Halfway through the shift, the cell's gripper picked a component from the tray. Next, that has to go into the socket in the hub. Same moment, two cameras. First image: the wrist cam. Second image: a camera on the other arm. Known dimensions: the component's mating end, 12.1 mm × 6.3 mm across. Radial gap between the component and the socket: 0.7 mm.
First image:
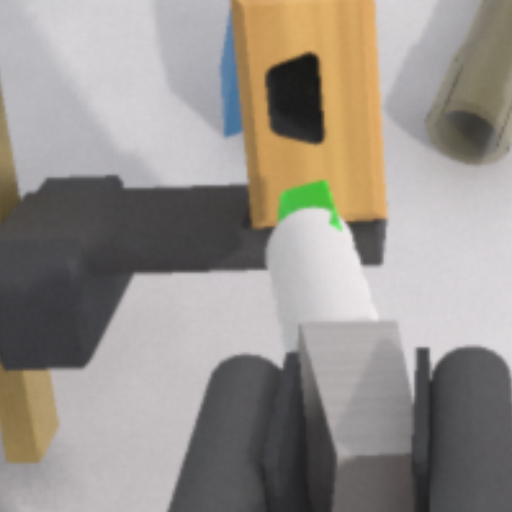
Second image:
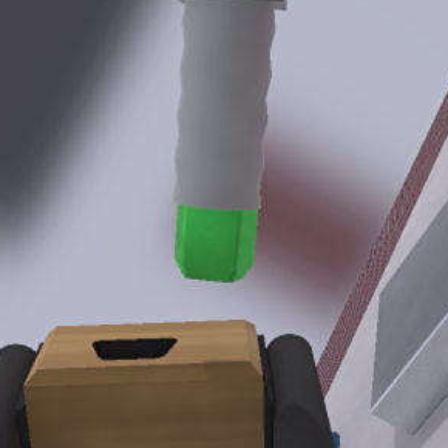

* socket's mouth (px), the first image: (294, 100)
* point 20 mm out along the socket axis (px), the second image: (123, 222)
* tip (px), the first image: (299, 213)
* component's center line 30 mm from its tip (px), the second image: (225, 68)
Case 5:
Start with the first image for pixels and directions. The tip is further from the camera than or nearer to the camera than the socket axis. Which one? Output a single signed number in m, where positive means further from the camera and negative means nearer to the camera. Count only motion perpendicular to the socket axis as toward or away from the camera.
0.0121
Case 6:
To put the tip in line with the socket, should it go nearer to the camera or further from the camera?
nearer
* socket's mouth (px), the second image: (133, 348)
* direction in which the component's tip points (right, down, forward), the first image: [-0.22, -0.46, 0.86]
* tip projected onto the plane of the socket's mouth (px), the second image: (213, 346)
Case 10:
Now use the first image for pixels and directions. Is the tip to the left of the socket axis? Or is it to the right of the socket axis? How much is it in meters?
right, 0.0010 m
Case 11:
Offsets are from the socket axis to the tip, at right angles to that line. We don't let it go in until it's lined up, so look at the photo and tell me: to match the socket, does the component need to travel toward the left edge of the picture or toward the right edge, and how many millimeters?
Toward the left edge, 1.0 mm
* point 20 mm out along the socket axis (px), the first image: (293, 149)
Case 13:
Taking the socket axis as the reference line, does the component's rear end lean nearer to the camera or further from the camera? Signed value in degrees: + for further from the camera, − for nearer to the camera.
5
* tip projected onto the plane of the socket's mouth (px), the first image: (300, 183)
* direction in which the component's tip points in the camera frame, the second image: [-0.08, 0.97, 0.22]
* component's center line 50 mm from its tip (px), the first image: (360, 445)
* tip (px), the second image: (210, 277)
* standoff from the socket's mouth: 0.0113 m
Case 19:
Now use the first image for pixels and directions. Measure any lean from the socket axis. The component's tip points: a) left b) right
a
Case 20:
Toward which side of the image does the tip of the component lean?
Left
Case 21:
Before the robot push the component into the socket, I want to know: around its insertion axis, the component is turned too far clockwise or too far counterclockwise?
Too far clockwise
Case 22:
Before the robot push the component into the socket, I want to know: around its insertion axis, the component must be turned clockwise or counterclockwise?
Counterclockwise
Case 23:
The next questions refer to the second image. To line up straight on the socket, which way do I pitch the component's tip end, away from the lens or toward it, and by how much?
Away from the lens, 6°
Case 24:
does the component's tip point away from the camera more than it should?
no
